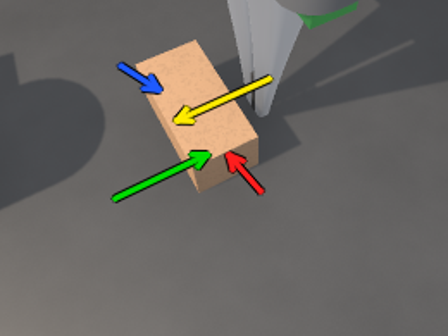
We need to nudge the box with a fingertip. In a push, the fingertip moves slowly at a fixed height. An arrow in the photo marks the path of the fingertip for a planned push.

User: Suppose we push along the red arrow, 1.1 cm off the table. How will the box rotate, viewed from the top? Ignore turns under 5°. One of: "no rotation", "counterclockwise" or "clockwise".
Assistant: no rotation
